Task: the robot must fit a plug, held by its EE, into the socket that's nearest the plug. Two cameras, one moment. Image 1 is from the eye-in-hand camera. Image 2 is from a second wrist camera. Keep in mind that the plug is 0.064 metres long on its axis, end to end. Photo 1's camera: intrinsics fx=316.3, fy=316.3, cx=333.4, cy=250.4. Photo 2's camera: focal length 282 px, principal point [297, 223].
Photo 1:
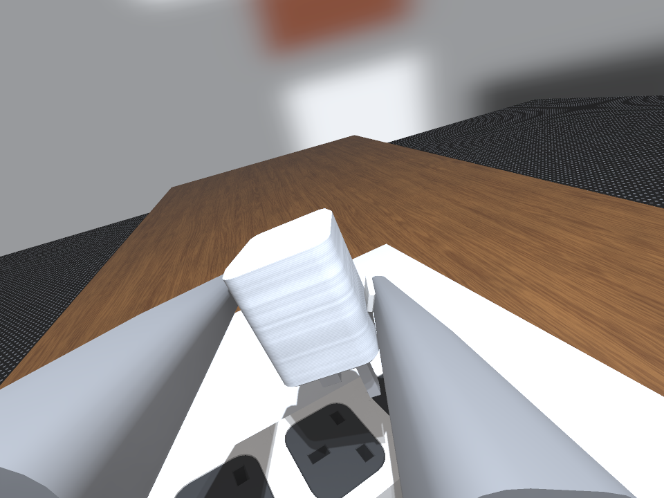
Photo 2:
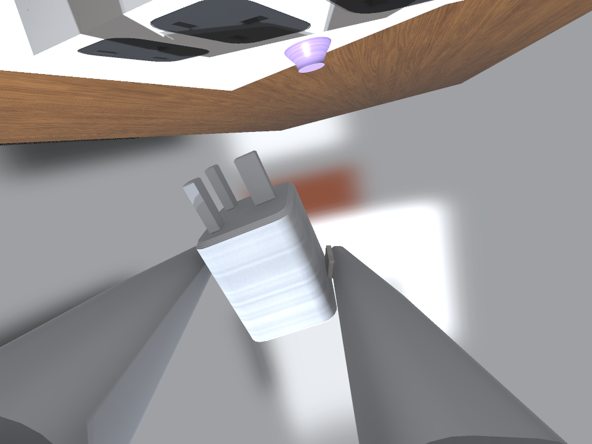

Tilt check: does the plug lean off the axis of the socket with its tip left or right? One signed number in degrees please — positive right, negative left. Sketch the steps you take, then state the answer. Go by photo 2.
Tip at [225, 163]
50 mm back along its center line: [282, 274]
If it were straight, that would be at [243, 283]
The difference has a component of 39.6 px right
At about 2.43 px/mm, that's 39.6 / 2.43 = 16.3 mm
Its tail end leans asin(16.3 / 50) = 19° that way, so its tip points left
So: -19
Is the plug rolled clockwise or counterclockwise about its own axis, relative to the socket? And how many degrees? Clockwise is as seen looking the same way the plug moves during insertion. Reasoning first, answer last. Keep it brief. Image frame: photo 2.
Across its tip, its midline runs from [196, 175] to [254, 150]
Matched to the socket, that would run from [207, 169] to [246, 155]
So it's rolled about 33° clockwise
So: Clockwise, 33°
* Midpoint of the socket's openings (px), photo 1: [333, 444]
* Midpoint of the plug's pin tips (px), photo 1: [349, 376]
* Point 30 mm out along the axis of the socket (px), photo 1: [329, 394]
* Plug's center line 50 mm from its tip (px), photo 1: [298, 271]
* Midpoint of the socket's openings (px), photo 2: [235, 26]
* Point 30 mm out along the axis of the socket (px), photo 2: [247, 131]
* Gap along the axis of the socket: 40.2 mm
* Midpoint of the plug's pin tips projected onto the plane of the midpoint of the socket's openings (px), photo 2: [205, 27]
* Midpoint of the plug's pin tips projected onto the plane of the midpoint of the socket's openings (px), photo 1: [353, 446]
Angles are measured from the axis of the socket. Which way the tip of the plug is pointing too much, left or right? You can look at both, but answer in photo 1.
It points too much to the right.
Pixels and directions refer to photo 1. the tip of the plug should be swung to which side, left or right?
left
